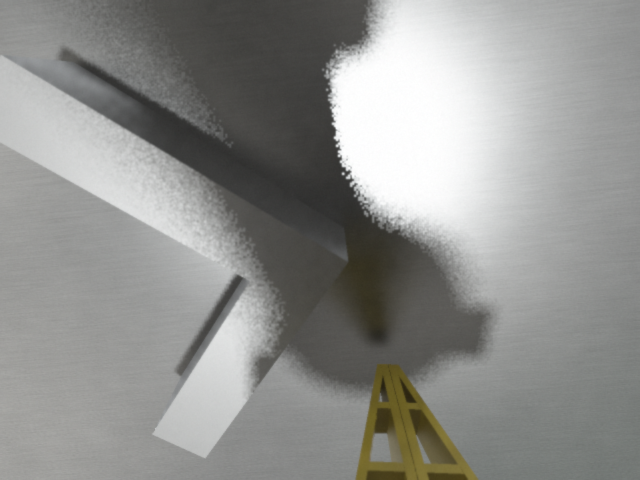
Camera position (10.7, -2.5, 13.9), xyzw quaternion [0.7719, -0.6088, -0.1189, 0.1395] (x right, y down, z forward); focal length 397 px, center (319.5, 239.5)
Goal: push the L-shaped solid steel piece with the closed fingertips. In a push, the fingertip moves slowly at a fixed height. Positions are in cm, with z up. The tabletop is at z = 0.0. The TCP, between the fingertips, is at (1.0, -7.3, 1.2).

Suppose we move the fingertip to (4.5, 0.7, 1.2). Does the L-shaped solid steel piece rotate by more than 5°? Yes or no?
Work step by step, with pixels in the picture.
The push goes from (386, 372) to (194, 248).
In the picture, it goes mostly left.
The center of mass is at (210, 261). Projected to the push's height, it's at (213, 256).
The push's line passes through the center of mass.
Pushing left, through the center of mass, slides it with almost no turn.
Answer: No
